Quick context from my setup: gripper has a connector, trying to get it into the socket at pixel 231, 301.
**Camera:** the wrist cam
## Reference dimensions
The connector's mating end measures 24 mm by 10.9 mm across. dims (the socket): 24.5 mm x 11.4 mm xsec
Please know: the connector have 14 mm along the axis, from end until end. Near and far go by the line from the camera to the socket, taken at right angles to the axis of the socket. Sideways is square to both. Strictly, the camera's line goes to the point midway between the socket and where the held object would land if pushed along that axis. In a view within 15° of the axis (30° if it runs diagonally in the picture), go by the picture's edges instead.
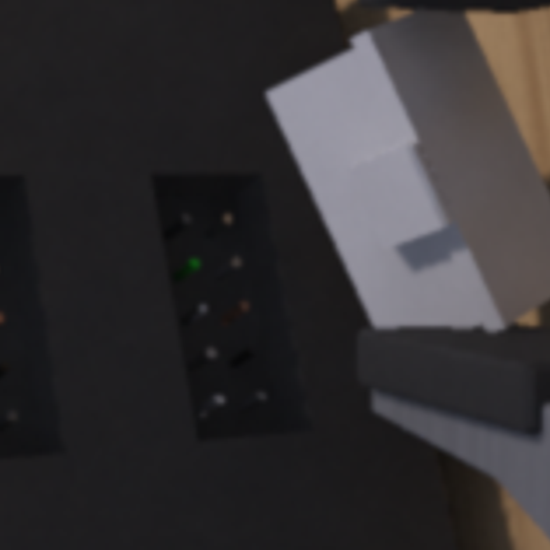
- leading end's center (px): (365, 201)
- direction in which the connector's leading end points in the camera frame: [-0.60, 0.27, 0.75]
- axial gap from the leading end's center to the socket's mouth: 12 mm
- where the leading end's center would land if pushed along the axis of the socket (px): (298, 250)
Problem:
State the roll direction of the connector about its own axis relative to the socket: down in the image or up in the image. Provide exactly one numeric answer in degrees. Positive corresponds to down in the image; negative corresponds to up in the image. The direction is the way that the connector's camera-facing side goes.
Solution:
23
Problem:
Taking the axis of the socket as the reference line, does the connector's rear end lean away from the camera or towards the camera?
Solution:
away
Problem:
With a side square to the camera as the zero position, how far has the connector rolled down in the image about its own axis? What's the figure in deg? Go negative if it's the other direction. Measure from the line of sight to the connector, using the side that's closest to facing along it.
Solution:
4
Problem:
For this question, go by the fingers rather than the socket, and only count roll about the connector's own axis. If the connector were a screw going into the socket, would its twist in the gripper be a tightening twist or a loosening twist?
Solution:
It would be a loosening twist of 20 degrees.
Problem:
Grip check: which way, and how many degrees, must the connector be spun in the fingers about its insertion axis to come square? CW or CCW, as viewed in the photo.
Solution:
CW 20°
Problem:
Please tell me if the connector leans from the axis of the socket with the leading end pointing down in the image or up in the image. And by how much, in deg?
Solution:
10° up
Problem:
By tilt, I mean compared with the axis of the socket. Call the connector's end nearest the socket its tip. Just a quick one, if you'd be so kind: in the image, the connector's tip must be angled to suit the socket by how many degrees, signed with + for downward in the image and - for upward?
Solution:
+10°
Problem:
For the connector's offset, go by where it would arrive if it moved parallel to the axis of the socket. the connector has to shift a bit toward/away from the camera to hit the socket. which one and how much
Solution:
toward, 9 mm
